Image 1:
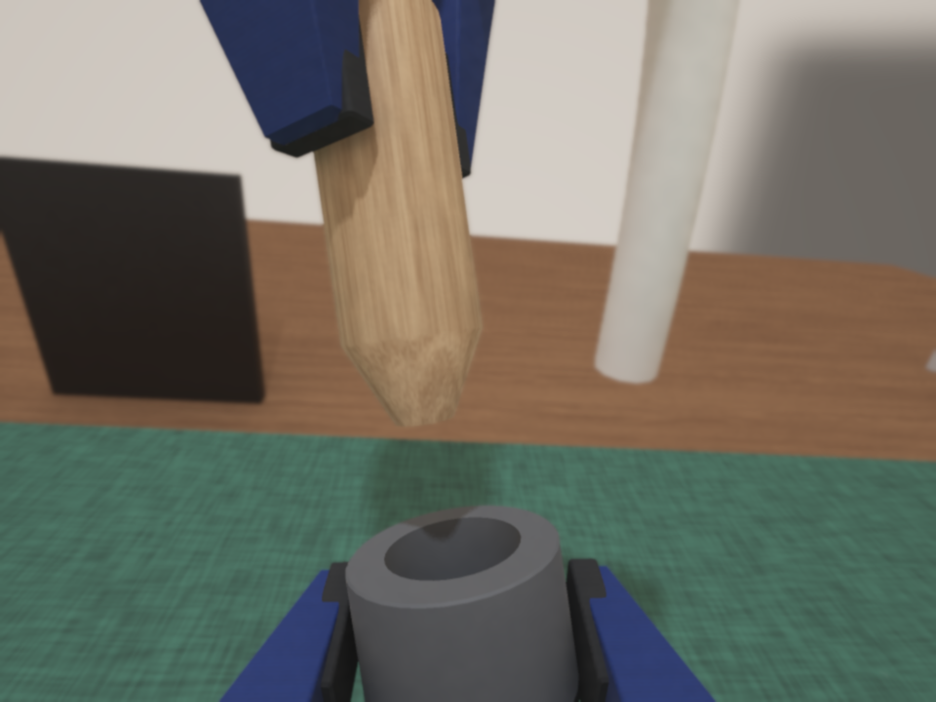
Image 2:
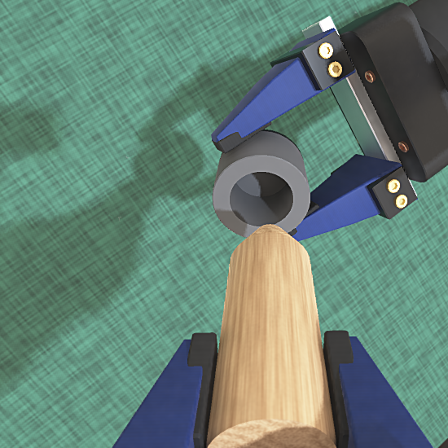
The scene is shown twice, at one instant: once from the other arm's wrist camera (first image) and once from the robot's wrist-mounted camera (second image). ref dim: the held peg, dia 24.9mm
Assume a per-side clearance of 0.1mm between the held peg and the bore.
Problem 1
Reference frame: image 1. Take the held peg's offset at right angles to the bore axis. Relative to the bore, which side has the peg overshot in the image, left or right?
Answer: Left

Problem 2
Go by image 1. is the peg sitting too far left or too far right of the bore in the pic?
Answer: too far left

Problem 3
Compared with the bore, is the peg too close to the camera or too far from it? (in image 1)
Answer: Too close

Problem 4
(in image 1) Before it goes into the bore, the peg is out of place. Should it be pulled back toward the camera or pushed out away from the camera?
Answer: Pushed out
